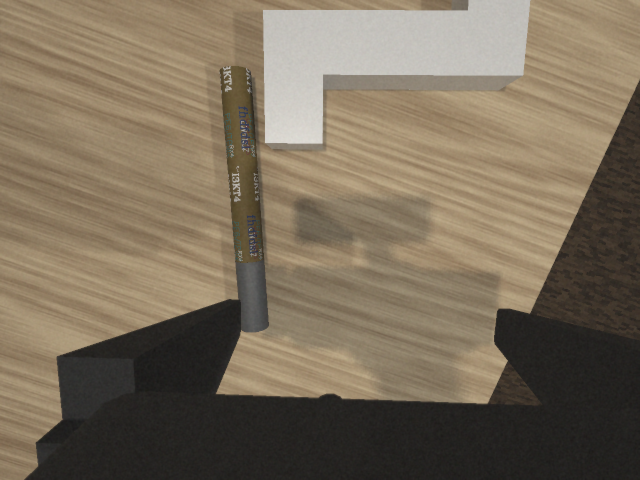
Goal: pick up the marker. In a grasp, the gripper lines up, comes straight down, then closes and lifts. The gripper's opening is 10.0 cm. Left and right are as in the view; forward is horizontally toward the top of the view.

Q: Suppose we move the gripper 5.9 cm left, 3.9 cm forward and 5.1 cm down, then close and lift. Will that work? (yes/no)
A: no

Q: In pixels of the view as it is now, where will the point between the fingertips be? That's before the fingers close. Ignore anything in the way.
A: (245, 212)

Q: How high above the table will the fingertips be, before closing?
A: 1.4 cm
